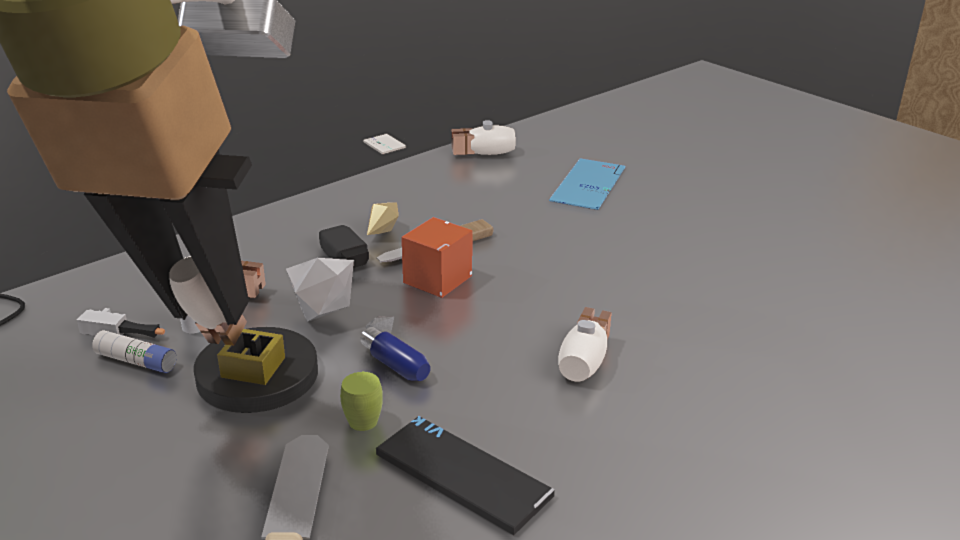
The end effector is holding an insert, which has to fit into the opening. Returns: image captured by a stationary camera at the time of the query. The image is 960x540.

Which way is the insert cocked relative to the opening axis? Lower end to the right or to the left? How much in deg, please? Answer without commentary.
right, 17.6 degrees
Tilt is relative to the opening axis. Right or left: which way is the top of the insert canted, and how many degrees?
Left, 17.6 degrees
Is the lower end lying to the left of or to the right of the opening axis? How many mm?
left, 10.9 mm
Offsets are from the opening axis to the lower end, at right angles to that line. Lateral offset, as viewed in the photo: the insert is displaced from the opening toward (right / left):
Left
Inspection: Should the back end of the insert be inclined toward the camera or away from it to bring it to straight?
The back end should be inclined 12.1° away from the camera.
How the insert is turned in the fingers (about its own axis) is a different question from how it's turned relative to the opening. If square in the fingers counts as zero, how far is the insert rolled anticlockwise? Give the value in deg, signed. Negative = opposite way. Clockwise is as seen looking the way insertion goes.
-3.1
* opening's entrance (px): (250, 344)
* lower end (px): (228, 333)
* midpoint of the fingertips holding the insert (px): (212, 311)
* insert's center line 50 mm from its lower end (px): (188, 273)
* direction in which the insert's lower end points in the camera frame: [0.22, 0.66, 0.72]
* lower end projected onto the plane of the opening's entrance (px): (230, 348)
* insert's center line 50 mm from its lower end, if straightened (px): (216, 254)
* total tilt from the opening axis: 21.3 degrees
